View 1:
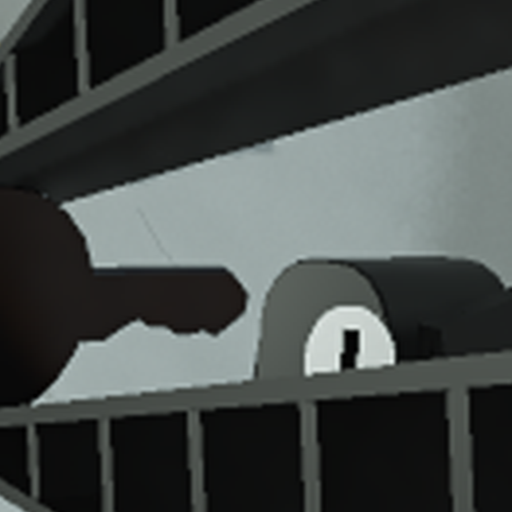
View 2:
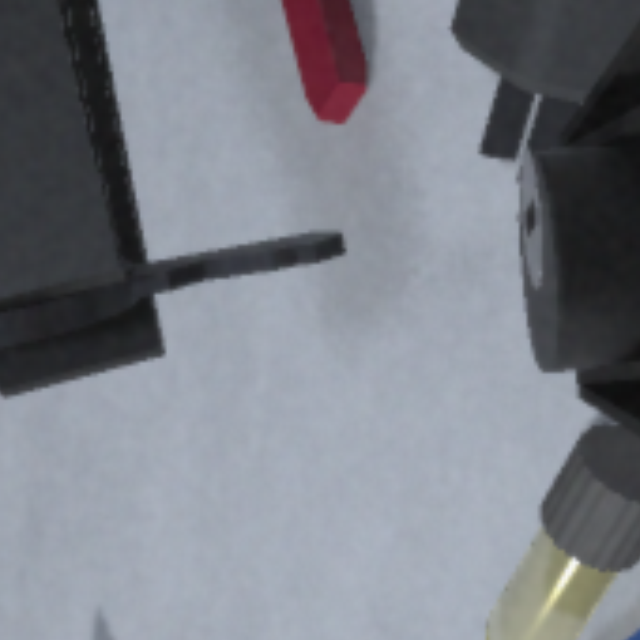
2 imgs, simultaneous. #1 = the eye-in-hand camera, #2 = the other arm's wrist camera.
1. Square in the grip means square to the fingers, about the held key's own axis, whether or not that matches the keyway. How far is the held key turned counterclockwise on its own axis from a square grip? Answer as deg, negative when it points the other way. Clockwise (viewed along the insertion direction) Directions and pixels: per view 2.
-29.8
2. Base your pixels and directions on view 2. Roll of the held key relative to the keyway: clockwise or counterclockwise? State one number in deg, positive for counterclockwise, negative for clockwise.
-19.0
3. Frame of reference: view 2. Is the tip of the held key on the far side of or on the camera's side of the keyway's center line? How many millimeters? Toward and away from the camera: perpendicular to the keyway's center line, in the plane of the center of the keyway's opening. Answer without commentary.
Far side, 7.6 mm
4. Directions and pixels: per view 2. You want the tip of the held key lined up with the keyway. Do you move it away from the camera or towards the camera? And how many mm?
Towards, 7.6 mm
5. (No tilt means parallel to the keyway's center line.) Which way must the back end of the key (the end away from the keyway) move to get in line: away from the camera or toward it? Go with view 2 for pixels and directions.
Away from the camera
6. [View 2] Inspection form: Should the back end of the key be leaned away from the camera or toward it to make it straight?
The back end should be leaned 1.9° away from the camera.
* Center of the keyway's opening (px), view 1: (349, 365)
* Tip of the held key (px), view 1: (241, 301)
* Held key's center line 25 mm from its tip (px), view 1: (35, 307)
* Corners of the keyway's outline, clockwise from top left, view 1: (343, 328), (360, 330), (355, 401), (338, 398)
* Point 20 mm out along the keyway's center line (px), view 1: (220, 373)
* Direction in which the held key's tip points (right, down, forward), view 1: [0.86, -0.09, 0.50]
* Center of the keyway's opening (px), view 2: (531, 218)
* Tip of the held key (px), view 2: (343, 242)
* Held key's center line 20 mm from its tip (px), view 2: (133, 281)
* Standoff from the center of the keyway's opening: 17.7 mm
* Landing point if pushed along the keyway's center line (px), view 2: (522, 230)
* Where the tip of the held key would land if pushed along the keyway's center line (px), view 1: (355, 297)
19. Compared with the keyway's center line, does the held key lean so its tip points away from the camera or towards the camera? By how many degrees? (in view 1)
Towards, 7.3°
